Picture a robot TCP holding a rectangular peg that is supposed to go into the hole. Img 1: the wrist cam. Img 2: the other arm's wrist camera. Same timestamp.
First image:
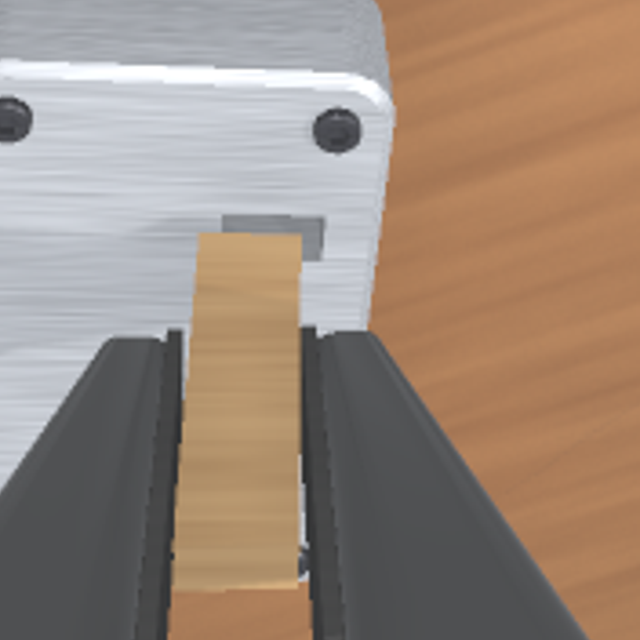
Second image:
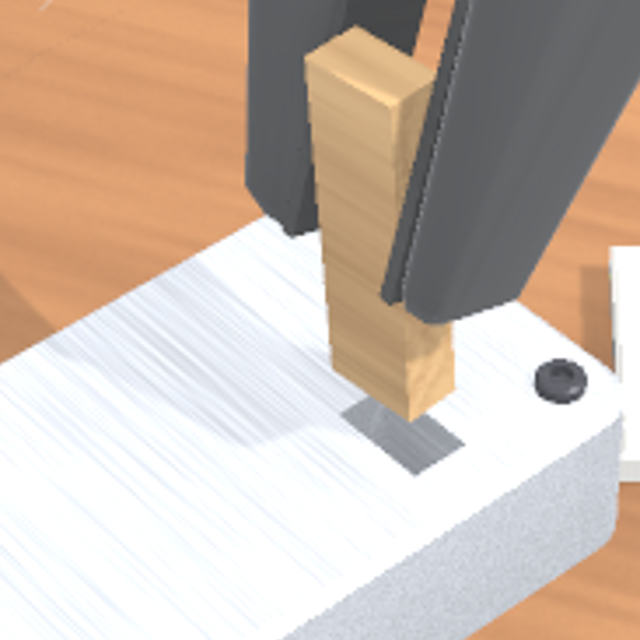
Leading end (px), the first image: (249, 254)
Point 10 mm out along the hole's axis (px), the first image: (274, 313)
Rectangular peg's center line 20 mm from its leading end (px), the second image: (381, 198)
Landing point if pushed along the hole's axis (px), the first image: (249, 229)
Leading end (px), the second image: (393, 379)
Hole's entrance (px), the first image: (272, 238)
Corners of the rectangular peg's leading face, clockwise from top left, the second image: (331, 369), (377, 337), (455, 390), (409, 422)

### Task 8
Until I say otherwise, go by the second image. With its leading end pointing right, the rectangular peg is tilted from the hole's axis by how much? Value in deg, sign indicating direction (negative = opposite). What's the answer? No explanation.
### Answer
2
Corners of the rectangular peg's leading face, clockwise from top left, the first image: (198, 233), (301, 233), (299, 276), (199, 275)
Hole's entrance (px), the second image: (401, 429)
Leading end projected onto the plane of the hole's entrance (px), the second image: (393, 409)
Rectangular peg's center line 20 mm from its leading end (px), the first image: (242, 426)

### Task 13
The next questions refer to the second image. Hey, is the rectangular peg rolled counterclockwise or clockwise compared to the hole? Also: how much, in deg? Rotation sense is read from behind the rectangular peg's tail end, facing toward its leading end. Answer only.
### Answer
3° counterclockwise
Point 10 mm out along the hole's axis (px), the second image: (401, 343)

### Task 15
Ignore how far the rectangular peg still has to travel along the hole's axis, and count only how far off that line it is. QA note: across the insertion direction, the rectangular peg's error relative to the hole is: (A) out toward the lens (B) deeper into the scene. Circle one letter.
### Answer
B
